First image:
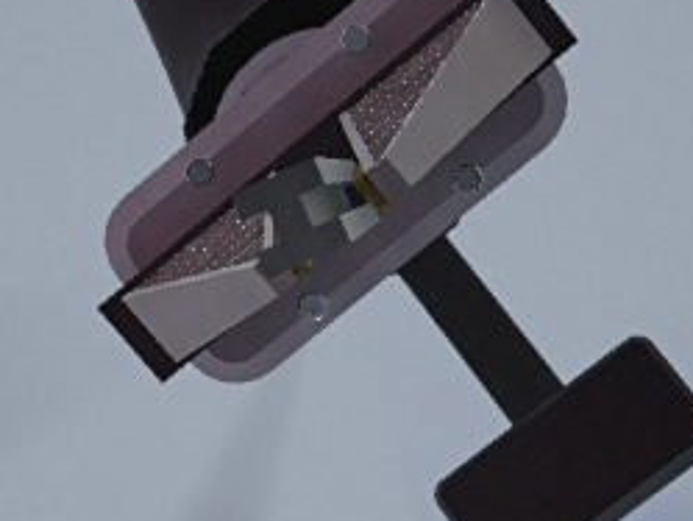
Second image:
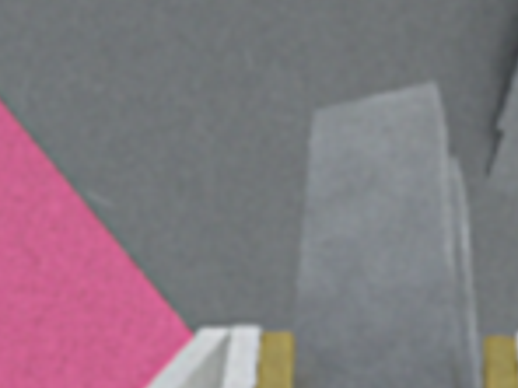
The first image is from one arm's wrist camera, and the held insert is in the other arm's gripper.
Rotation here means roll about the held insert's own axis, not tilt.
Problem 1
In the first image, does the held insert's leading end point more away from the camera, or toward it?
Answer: Toward
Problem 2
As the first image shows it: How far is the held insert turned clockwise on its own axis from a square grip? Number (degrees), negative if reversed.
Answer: 15.4
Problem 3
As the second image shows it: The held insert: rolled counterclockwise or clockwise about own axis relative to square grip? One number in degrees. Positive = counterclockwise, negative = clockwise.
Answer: 15.4
